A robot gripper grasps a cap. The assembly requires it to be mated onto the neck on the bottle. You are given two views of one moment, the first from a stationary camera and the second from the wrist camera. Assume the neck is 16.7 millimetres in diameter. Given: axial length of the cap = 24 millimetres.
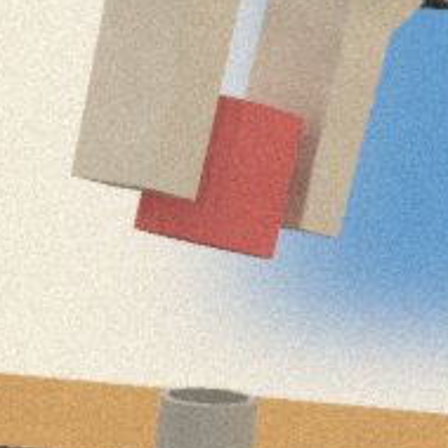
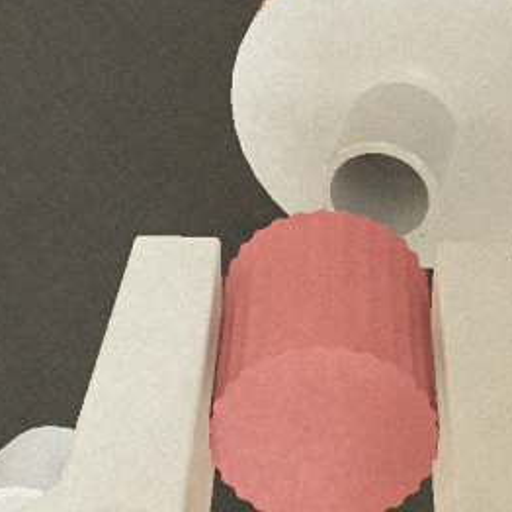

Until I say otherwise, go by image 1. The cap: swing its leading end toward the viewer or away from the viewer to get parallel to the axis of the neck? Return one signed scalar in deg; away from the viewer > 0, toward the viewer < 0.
8

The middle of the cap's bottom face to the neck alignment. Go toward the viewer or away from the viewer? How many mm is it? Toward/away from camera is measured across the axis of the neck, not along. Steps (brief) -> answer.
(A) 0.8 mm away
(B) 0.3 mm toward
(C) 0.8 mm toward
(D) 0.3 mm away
Image 1: leading end at [202, 244], neck at [208, 396]
Image 2: leading end at [326, 295], neck at [379, 196]
Let g be the gap along the axis, d the offset away from image 1's camera, and s the offset to the right in image 1
s ≈ -2.9 mm
In image 1 it looks 25.4 mm out along the axis: 0.98 g + 0.19 d = 25.4
In image 2 it looks 13.0 mm out along the axis: 0.57 g - 0.73 d + 0.38 s = 13.0
Solving: g = 25.8 mm, d = 0.8 mm
So: C

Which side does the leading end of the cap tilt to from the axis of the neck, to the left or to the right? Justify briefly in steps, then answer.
Leading end at [202, 244]
20 mm back along its center line: [229, 129]
If it were straight, that would be at [211, 126]
The difference has a component of 17.5 px to the right
At about 5.91 px/mm, that's 17.5 / 5.91 = 3.0 mm
Its rear end leans asin(3.0 / 20) = 9° that way, so its leading end points to the left
So: Left

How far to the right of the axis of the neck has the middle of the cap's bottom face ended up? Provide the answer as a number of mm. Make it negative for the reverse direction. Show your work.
Leading end at [202, 244], neck at [208, 396]
Gap along the axis ≈ 25.7 mm
Pushed straight on, it lands at [191, 394]
Its miss has a component of 17.1 px to the left
Scale that way ≈ 5.9 px/mm
Offset = 17.1 / 5.9 = 2.9 mm
So: -2.9
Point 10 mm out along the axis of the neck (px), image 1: [212, 337]
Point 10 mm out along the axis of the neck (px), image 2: [365, 238]
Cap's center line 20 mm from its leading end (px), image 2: [324, 410]
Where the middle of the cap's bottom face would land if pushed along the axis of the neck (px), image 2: [367, 179]

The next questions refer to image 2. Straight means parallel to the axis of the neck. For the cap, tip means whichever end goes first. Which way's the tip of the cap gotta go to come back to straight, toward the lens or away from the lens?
Toward

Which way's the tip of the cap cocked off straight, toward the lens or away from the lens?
Away
